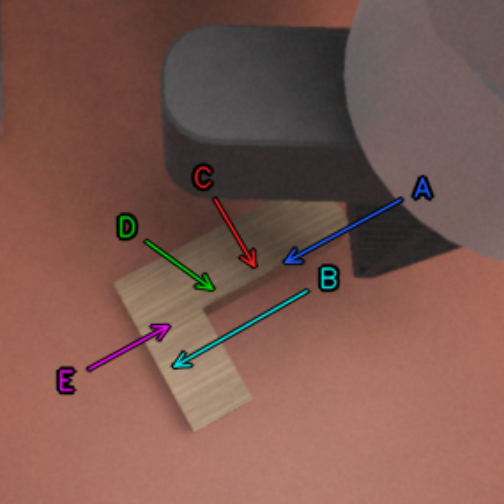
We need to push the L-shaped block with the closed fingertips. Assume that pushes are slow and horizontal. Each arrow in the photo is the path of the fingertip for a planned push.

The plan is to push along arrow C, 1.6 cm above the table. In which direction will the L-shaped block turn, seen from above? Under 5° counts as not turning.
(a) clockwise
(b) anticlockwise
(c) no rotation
a
